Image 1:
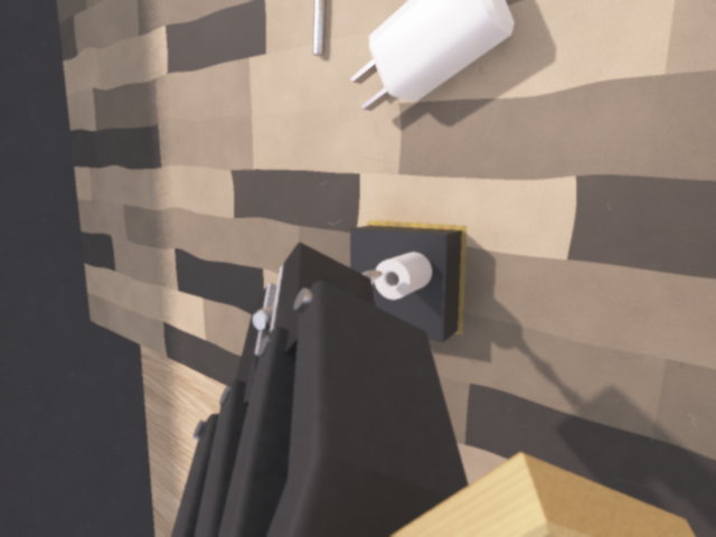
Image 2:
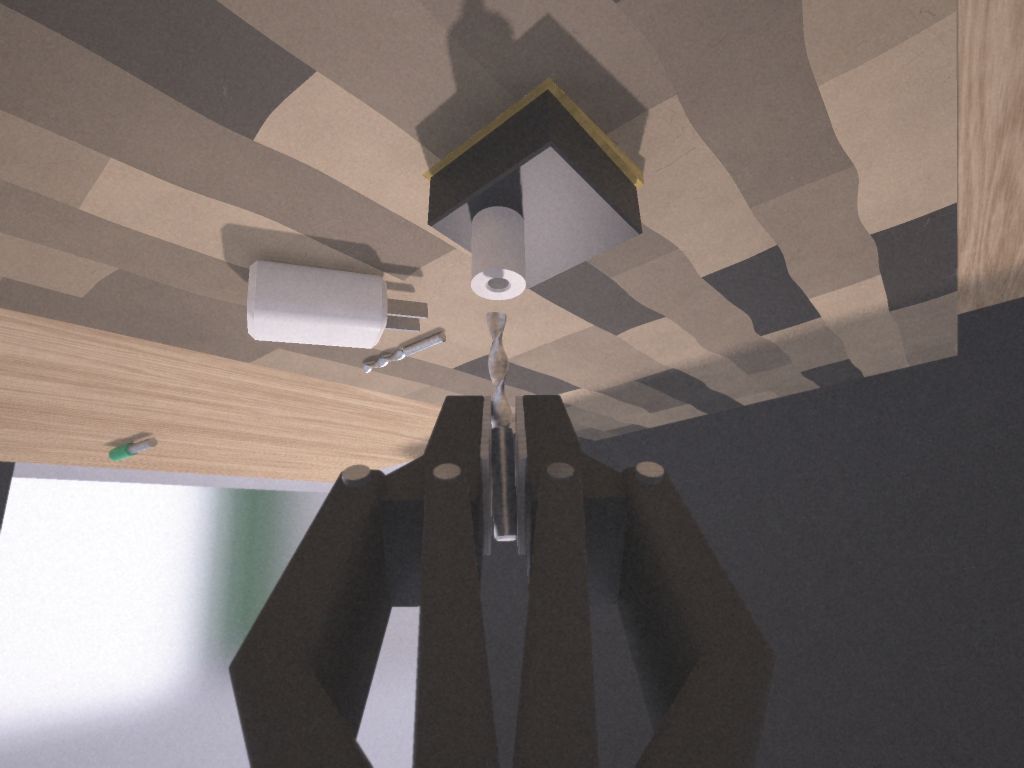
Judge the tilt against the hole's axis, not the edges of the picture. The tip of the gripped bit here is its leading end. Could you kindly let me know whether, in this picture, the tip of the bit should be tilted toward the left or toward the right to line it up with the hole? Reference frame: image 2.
The tip should be tilted toward the right.
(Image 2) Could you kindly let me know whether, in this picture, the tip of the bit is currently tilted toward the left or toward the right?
The tip is tilted toward the left.
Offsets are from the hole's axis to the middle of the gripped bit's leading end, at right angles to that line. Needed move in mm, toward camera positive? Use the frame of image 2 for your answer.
3 mm
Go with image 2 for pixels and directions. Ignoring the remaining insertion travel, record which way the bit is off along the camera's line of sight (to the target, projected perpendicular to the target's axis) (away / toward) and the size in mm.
Away, 3 mm
